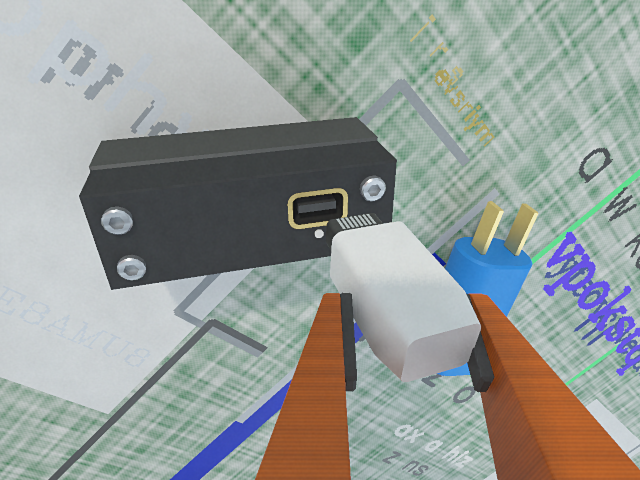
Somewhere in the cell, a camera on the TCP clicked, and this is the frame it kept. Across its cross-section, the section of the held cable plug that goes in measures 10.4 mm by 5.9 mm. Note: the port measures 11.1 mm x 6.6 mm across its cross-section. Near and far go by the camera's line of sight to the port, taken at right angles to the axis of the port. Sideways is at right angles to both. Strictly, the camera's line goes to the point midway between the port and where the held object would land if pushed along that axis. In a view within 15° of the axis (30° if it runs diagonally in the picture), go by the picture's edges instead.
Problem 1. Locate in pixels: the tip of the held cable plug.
(350, 228)
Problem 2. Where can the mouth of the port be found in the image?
(318, 208)
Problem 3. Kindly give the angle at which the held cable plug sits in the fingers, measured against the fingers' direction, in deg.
21 degrees
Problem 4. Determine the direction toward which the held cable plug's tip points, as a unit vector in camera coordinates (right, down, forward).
[-0.34, -0.56, 0.76]
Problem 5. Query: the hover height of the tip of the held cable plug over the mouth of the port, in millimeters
10 mm
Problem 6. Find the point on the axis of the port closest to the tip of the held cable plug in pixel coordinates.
(330, 232)
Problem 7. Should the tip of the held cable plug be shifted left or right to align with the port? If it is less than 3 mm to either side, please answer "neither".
Left
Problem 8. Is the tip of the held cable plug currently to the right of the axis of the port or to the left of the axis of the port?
Right
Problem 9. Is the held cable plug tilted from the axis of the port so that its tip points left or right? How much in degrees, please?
Left, 4 degrees
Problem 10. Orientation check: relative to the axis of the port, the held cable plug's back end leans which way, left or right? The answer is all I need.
Right
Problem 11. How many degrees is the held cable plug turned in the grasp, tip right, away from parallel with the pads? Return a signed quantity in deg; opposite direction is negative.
-20
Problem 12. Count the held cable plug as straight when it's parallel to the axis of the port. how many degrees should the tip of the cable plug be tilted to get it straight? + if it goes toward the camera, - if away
-6°
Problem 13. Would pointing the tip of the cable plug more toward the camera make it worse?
Yes
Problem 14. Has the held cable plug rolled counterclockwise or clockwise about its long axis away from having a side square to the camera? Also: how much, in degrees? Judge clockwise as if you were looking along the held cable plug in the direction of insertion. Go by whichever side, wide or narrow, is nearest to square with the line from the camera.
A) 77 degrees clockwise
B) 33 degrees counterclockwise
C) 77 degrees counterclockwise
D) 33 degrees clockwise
D
